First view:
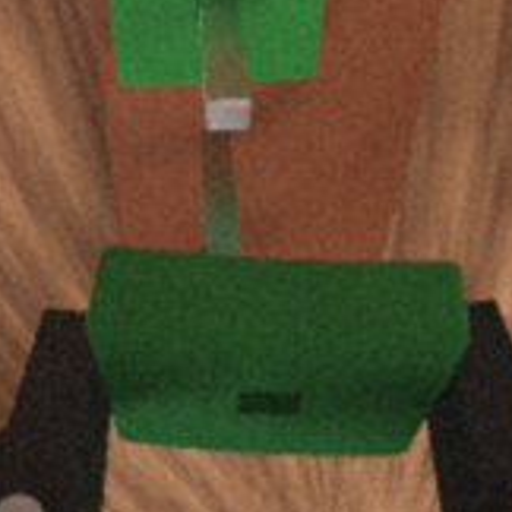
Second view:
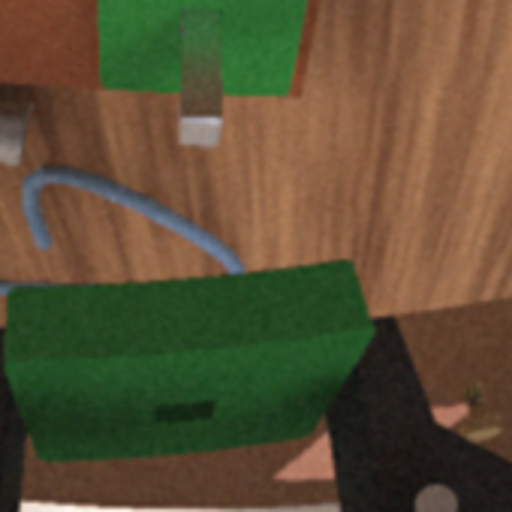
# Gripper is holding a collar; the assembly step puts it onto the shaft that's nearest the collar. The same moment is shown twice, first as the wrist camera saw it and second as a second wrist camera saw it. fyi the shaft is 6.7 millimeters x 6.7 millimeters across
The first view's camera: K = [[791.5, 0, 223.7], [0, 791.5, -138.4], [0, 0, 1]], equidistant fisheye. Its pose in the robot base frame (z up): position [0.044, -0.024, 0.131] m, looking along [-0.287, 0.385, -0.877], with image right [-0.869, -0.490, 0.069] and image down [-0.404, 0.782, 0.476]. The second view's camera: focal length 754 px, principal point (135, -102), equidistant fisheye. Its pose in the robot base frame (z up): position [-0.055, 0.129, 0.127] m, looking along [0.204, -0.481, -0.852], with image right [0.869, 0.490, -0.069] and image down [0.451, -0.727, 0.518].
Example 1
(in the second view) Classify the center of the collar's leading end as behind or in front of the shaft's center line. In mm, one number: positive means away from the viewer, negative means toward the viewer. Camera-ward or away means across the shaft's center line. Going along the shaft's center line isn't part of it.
-0.8
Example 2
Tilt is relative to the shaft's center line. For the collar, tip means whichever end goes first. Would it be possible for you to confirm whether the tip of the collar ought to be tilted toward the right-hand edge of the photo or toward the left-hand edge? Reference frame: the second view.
It ought to be tilted toward the right-hand edge.
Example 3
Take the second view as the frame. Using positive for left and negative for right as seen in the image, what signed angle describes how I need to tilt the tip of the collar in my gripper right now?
-9°
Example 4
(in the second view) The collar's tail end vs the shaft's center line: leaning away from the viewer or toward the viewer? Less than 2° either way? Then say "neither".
neither
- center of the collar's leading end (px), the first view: (272, 338)
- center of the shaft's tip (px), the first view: (228, 118)
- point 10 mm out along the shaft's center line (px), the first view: (234, 168)
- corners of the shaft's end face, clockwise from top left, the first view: (211, 107), (246, 105), (245, 128), (211, 130)
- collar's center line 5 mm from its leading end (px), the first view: (271, 374)
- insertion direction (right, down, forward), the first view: [-0.07, -0.48, 0.88]
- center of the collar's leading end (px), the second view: (176, 348)
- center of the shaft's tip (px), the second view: (200, 134)
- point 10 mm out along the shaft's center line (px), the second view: (199, 184)
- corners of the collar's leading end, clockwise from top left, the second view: (4, 285), (356, 255), (297, 383), (37, 406)
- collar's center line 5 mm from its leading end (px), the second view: (180, 383)
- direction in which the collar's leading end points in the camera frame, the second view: [-0.08, -0.52, 0.85]
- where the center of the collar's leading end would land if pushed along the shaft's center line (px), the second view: (184, 131)
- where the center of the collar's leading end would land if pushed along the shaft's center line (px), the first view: (245, 120)
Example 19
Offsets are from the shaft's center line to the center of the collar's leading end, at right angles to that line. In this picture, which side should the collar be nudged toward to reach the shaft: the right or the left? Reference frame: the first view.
It should be nudged toward the left.
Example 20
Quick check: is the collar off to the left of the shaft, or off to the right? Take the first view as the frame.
It's off to the right.
